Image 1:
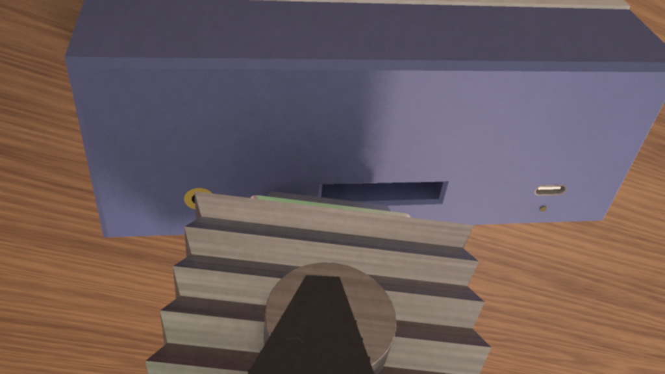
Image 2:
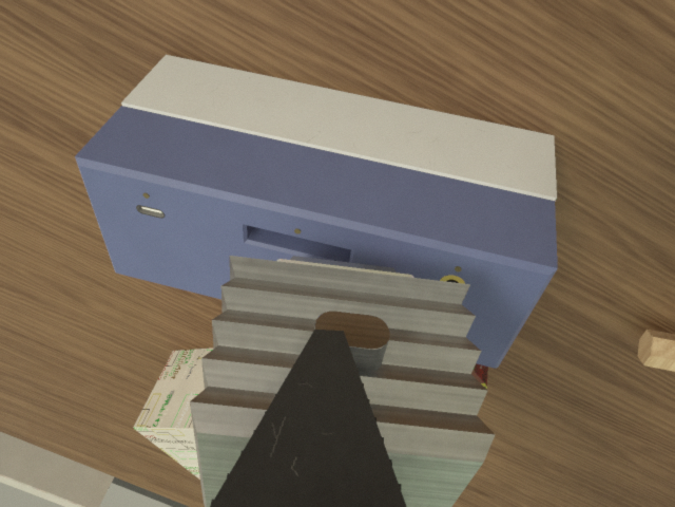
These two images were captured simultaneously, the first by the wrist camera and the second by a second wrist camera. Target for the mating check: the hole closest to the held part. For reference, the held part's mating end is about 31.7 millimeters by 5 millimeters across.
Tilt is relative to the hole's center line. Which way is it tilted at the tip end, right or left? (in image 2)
left
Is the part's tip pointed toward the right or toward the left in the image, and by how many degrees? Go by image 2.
Toward the left, 10°
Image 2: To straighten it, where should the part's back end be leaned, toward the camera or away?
It should be leaned away from the camera.
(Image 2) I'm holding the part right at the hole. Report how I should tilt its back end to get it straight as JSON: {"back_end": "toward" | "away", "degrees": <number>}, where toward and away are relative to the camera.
{"back_end": "away", "degrees": 5}
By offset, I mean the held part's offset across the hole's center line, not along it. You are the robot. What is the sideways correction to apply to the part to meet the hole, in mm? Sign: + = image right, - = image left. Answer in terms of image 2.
-15 mm
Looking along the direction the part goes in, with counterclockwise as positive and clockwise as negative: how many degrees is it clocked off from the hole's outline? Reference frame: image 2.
-2°
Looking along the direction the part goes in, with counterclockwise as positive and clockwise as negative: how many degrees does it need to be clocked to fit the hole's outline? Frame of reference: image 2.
2°
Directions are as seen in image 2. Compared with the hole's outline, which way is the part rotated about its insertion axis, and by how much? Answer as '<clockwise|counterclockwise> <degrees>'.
clockwise 2
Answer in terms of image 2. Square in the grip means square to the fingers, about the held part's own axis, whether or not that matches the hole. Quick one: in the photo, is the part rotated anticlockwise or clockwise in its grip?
It's rotated clockwise in its grip.
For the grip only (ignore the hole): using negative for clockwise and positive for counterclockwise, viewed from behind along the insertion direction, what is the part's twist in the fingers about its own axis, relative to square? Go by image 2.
-6°
